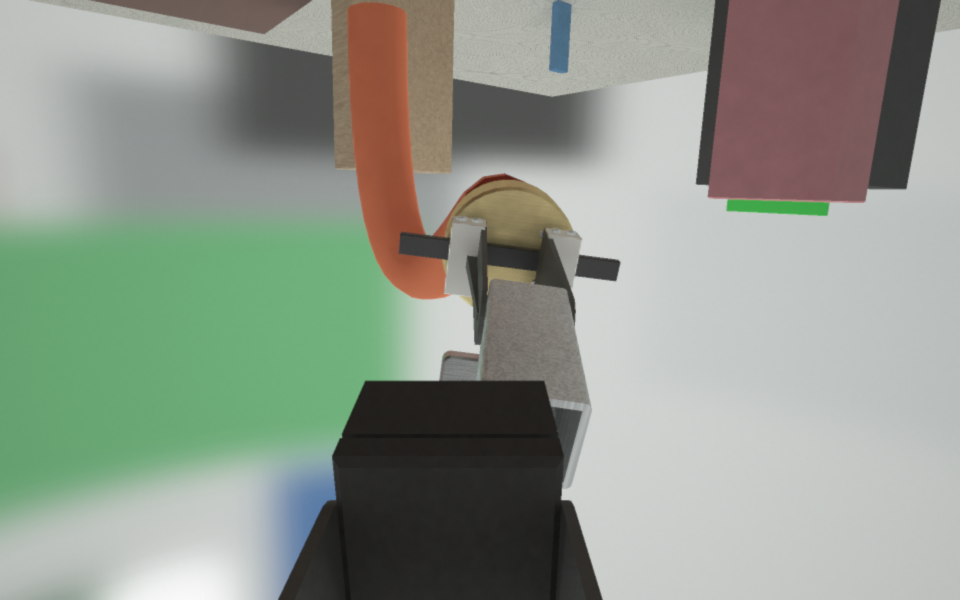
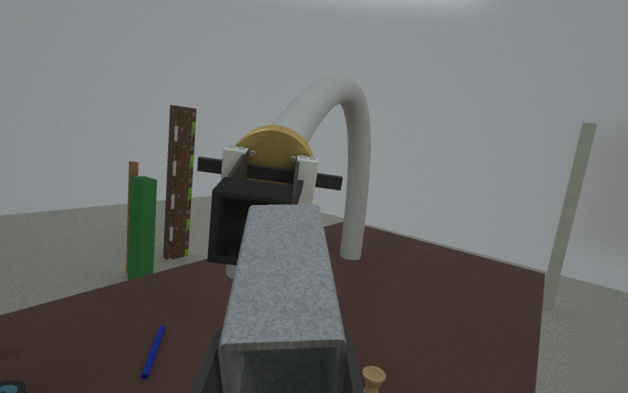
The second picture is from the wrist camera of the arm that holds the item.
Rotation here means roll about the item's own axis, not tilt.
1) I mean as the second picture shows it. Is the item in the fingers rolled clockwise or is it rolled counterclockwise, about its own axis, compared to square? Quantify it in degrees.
clockwise, 0.2°
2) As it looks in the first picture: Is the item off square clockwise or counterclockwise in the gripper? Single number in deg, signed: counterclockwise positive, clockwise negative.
+0.2
